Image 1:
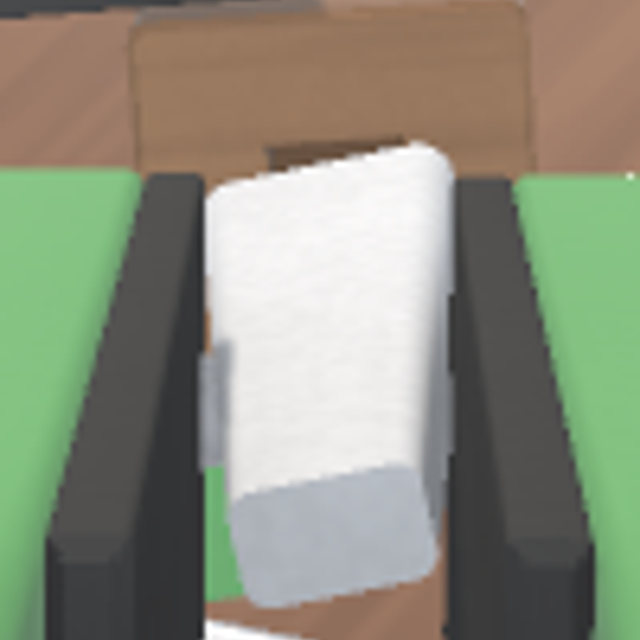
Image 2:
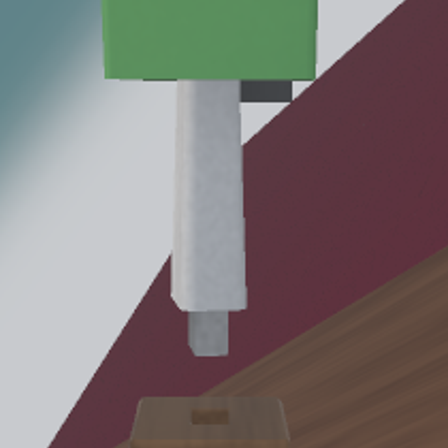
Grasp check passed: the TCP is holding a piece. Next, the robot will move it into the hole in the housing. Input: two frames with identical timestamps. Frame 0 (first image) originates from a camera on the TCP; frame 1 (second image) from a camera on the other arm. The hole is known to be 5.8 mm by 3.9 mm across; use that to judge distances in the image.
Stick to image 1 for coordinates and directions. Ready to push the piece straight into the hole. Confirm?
Not yet. Roll the piece 8.1 deg clockwise, as seen from its tail end. Then slide it straight in.
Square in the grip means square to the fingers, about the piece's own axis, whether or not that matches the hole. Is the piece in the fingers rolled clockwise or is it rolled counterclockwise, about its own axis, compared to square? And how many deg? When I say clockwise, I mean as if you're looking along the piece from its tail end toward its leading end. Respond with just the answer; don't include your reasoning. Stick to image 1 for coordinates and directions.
Counterclockwise, 12.6 deg
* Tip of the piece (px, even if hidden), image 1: (336, 215)
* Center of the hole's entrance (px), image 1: (337, 187)
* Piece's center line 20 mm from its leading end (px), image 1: (335, 336)
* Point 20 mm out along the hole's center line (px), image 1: (336, 297)
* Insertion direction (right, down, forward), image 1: [0.01, -0.26, 0.97]
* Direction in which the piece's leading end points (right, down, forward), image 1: [0.01, -0.26, 0.97]
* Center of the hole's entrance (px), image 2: (210, 416)
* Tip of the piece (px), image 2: (207, 350)
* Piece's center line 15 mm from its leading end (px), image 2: (207, 189)
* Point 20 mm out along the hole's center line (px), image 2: (209, 207)
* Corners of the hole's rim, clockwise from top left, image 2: (191, 409), (229, 409), (229, 424), (190, 424)
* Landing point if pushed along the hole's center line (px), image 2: (208, 416)
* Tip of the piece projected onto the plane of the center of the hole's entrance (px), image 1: (337, 182)
